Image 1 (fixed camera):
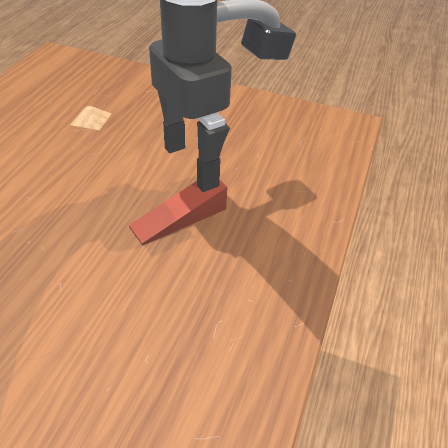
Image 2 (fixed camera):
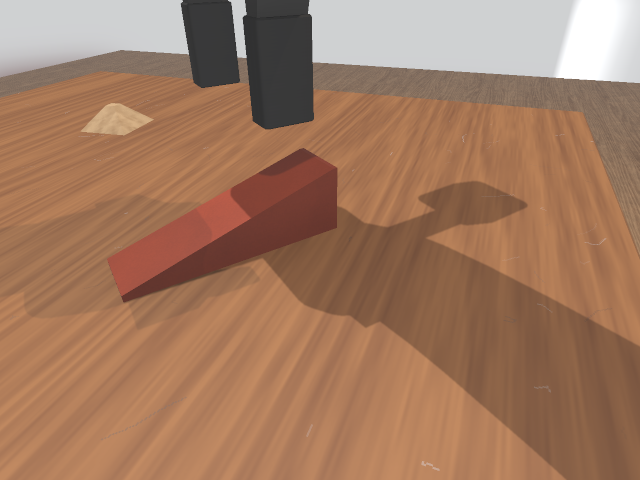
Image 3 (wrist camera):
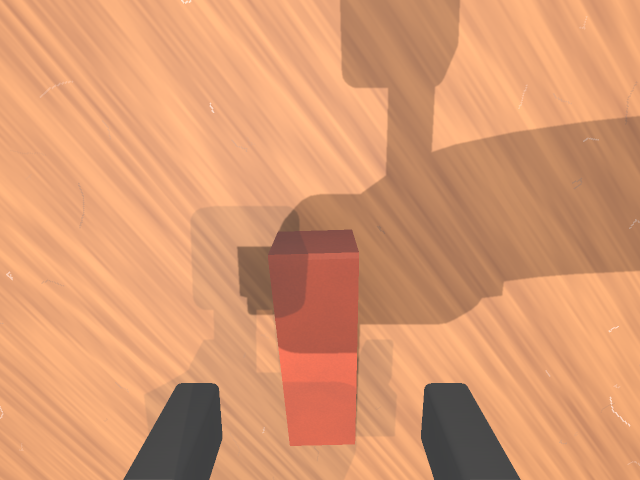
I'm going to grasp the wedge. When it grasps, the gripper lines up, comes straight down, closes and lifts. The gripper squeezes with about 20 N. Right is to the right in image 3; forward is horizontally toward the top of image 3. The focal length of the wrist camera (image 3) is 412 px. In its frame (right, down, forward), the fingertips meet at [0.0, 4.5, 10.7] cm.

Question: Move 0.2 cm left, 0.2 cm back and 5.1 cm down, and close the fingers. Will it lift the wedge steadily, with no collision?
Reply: Yes

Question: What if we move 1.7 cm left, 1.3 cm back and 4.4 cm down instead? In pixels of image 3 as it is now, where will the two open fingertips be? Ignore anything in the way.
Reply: [205, 362] and [346, 362]

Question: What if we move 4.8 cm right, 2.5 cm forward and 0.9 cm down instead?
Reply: [405, 308] and [603, 308]
